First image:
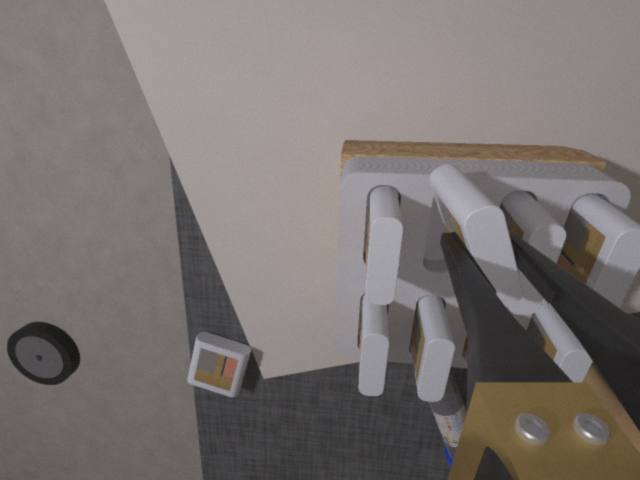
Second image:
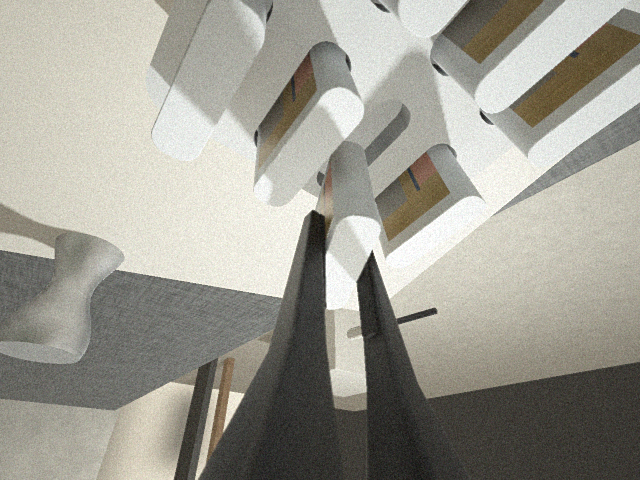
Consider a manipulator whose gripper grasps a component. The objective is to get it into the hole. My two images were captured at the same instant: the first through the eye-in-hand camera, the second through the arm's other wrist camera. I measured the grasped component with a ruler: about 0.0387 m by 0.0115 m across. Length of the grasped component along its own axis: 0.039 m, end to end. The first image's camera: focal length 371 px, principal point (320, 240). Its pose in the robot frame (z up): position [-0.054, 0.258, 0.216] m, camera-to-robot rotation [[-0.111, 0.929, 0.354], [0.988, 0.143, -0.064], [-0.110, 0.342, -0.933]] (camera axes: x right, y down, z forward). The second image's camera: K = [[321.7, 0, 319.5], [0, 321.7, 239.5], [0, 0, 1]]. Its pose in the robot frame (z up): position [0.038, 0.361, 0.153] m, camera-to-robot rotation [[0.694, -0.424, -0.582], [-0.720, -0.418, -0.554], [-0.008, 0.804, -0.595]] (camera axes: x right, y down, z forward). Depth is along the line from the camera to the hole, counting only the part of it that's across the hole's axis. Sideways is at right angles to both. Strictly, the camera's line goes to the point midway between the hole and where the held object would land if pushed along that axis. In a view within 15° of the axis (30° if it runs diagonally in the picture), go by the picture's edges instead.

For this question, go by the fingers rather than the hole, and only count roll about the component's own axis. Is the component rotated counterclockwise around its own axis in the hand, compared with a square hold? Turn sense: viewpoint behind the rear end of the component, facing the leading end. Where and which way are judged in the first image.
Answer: Yes
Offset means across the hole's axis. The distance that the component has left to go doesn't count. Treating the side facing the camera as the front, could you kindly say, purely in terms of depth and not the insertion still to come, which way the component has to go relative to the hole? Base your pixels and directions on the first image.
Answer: Toward the back
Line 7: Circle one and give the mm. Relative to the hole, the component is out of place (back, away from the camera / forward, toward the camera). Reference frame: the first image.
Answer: Forward, toward the camera, 12.6 mm
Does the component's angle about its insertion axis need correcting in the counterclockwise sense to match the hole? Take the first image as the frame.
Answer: No.
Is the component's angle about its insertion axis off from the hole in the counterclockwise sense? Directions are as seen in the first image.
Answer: Yes.
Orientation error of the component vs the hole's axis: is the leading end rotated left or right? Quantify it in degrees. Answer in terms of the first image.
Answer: 6° left
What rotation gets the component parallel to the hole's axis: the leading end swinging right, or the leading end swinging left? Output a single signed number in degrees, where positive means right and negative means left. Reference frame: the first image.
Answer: 6
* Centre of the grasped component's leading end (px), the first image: (454, 208)
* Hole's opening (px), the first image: (444, 232)
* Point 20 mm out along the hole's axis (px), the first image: (453, 257)
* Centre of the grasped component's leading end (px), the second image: (336, 189)
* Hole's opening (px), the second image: (360, 150)
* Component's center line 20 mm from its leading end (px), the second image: (338, 224)
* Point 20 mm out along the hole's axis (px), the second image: (371, 184)
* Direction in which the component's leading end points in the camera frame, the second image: [0.00, -0.68, 0.74]
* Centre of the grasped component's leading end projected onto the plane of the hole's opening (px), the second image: (334, 178)
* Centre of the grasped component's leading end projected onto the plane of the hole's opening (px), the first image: (450, 201)
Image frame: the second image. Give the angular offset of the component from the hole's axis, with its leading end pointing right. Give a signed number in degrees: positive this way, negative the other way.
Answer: 4
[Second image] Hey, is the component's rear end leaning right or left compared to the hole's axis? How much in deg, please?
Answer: 4° left
